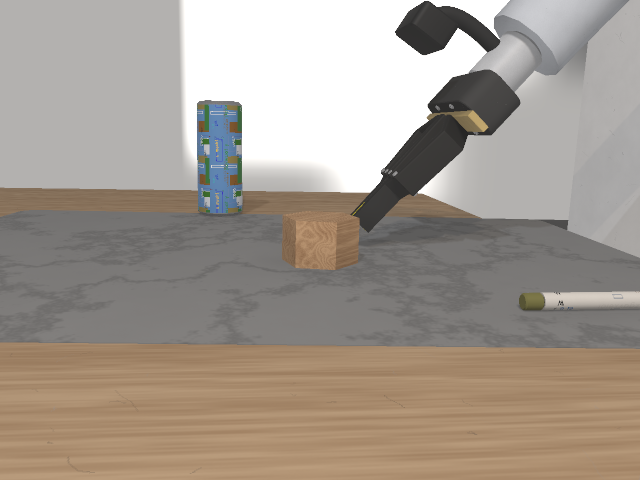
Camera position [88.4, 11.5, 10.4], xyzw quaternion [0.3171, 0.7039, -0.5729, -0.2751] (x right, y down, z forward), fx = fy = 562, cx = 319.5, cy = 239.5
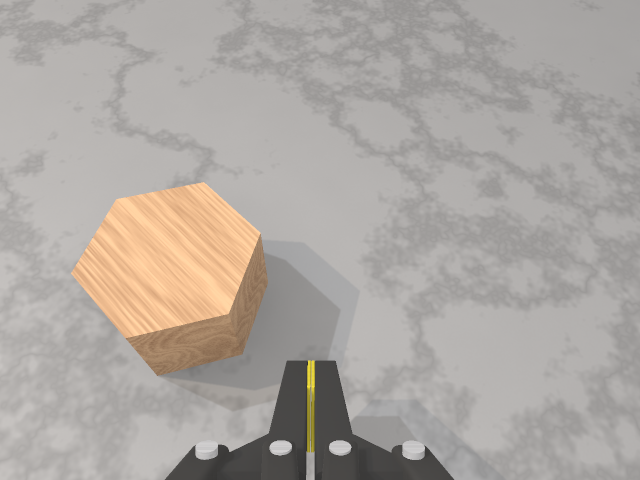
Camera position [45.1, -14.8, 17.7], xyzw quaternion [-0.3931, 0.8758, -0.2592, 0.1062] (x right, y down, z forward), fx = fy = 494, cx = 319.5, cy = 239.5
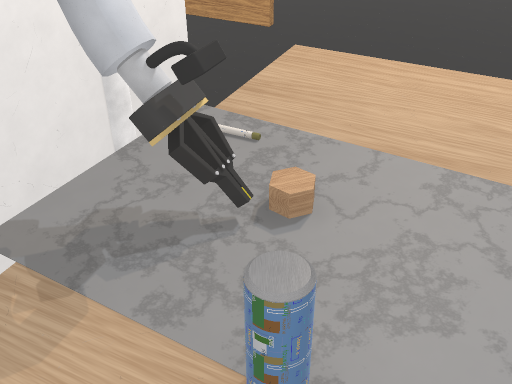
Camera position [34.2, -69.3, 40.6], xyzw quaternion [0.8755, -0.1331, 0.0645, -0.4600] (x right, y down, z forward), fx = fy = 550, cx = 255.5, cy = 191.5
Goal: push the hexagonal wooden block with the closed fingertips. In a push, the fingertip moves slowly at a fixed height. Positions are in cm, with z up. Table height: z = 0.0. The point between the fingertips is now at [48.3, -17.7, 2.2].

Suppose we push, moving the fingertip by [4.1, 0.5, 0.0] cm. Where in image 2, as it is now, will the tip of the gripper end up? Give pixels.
[219, 310]

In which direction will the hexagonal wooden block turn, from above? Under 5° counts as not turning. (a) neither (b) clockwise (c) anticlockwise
a
